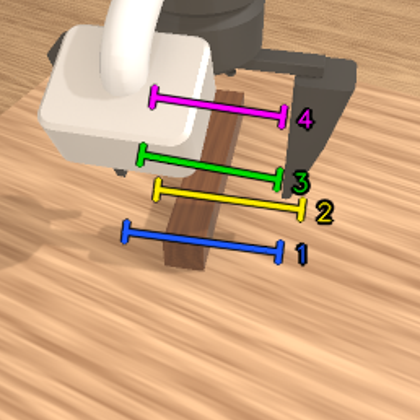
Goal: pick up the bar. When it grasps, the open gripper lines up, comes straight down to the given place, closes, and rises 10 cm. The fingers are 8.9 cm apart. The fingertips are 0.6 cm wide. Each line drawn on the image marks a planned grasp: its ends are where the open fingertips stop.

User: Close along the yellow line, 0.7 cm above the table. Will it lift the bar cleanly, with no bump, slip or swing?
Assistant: Yes.
